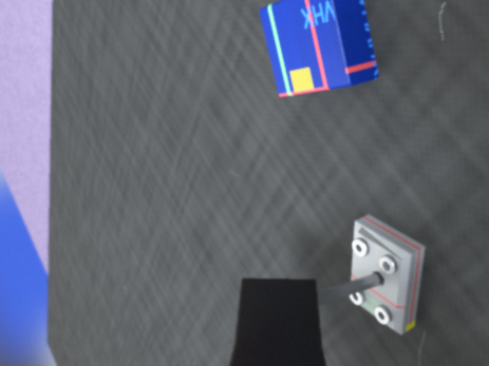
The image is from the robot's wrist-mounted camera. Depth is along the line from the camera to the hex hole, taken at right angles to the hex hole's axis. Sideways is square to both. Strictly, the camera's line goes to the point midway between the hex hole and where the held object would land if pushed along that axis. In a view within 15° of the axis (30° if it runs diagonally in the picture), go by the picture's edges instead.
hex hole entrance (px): (378, 278)
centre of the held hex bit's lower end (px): (376, 279)
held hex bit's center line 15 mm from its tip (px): (332, 294)
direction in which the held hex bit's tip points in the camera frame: [0.92, -0.21, 0.34]
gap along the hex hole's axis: 0.5 mm
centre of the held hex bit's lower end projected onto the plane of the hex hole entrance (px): (377, 278)
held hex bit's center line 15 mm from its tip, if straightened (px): (339, 300)

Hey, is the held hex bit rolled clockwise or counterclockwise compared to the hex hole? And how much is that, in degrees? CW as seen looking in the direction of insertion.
Unclear from this view: probably between 8° clockwise and 23° counterclockwise. I'd look again from closer, or from another side.

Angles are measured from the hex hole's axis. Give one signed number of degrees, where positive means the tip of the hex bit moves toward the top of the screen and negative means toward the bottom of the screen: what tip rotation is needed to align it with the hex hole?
10

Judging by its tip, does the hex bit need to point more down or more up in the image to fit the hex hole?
up

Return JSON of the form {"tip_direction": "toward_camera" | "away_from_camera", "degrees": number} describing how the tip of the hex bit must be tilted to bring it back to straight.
{"tip_direction": "away_from_camera", "degrees": 10}

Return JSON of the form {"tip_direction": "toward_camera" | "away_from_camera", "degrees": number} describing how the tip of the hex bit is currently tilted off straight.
{"tip_direction": "toward_camera", "degrees": 10}
